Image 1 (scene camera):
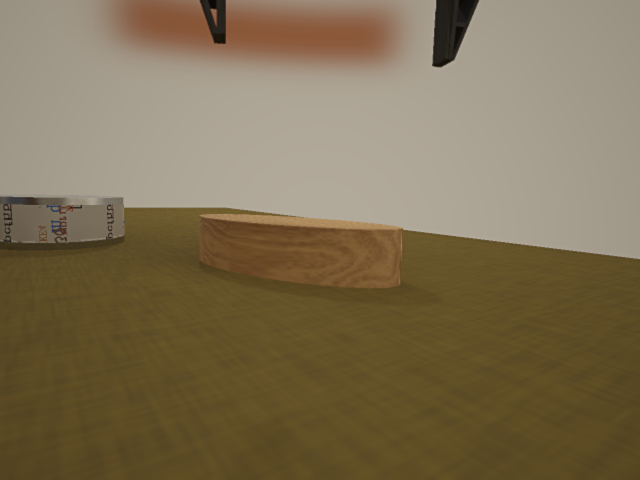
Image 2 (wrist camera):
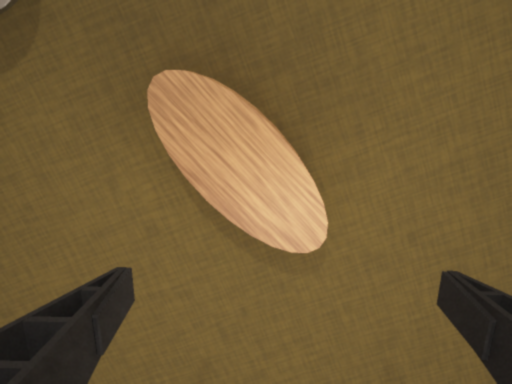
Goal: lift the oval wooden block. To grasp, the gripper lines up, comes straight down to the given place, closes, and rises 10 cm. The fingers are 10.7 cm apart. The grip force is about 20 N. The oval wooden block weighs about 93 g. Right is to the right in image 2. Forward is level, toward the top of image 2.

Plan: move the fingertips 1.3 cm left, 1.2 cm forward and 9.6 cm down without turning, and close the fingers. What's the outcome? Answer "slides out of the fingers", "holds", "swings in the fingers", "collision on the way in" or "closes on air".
holds
